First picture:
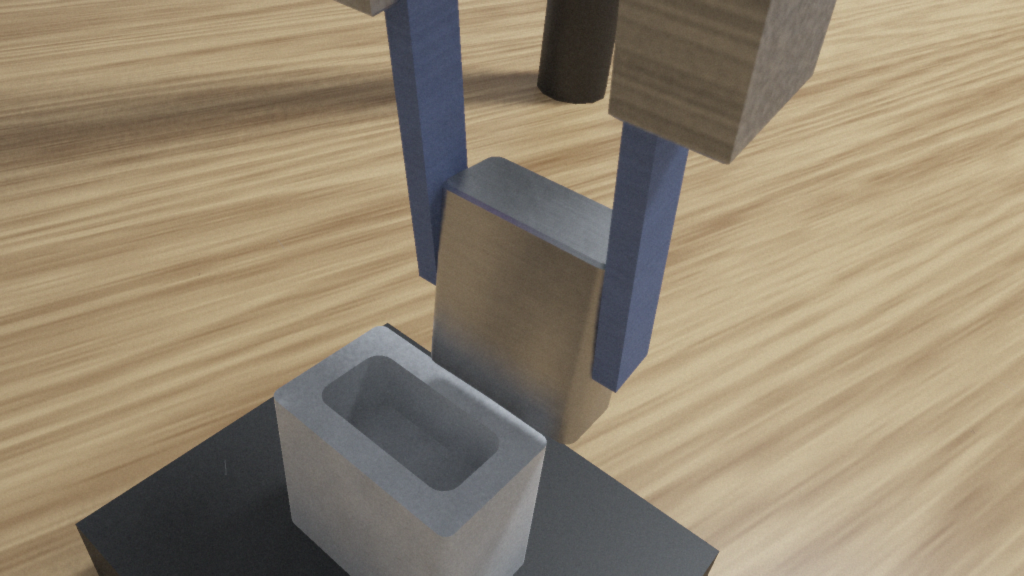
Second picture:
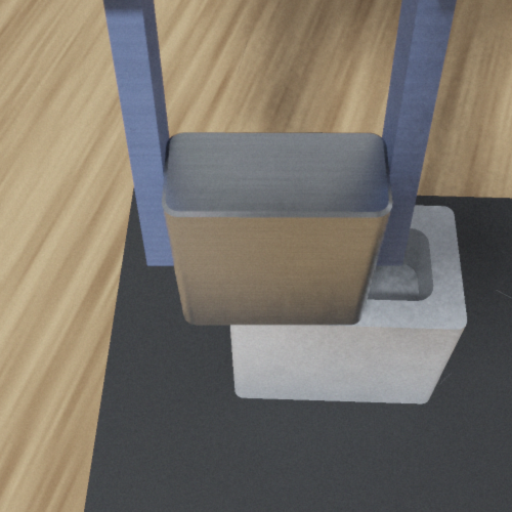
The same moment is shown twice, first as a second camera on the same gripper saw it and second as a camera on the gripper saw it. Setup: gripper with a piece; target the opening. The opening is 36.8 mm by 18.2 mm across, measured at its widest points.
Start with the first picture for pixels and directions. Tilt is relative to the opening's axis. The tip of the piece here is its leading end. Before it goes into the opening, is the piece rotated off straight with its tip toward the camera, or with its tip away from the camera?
It's rotated with its tip toward the camera.

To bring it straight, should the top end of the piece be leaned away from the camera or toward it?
Lean it 2 degrees toward the camera.

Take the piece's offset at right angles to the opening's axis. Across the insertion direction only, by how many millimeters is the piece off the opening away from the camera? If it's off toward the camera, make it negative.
+0.9 mm

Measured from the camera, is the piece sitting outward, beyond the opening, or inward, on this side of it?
Outward

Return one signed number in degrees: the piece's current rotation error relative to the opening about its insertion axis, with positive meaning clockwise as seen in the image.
-2

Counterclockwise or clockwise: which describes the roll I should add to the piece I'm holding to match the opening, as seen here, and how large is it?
Clockwise, 2°.

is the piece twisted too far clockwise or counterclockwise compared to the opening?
counterclockwise

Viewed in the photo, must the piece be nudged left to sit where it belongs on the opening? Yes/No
Yes
